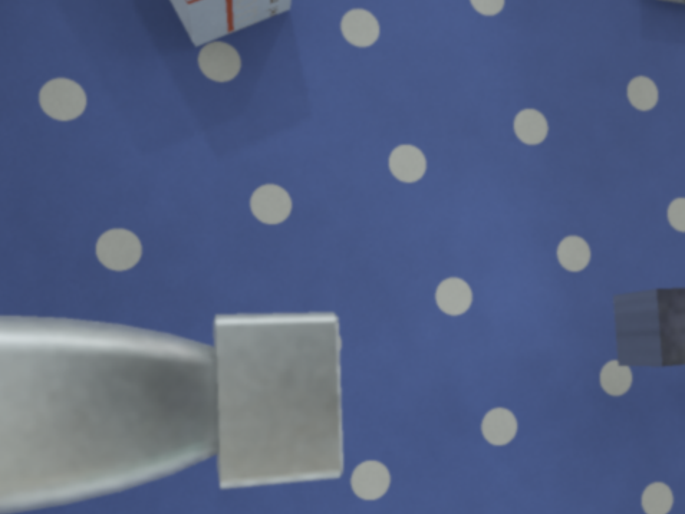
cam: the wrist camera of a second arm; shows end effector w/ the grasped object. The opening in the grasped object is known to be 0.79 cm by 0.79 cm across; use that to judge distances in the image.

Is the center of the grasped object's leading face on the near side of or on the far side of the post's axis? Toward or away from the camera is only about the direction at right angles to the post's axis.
far side
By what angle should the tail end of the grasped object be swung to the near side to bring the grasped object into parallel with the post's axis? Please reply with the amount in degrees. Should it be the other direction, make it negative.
1
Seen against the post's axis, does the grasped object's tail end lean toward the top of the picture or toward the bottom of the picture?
up
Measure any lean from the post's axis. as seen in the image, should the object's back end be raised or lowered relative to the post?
it should be lowered.
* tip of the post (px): (636, 329)
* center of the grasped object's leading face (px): (327, 391)
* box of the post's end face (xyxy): [613, 288, 662, 366]
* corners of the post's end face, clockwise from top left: (613, 295), (656, 288), (662, 366), (618, 365)
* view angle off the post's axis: 55 degrees
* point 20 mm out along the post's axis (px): (445, 341)
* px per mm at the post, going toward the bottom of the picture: 10.2
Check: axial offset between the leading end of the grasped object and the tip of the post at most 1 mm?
no
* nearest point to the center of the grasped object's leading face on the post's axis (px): (331, 349)
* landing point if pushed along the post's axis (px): (621, 366)
